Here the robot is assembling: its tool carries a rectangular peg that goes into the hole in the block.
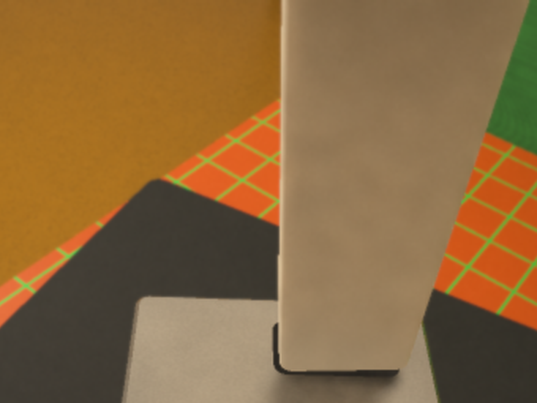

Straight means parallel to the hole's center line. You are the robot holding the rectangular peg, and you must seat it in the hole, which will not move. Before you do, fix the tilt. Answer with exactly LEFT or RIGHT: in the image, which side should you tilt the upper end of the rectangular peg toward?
RIGHT
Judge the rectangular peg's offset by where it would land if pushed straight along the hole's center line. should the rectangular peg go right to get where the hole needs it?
no
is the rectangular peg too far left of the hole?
no
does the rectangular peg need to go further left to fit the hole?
yes
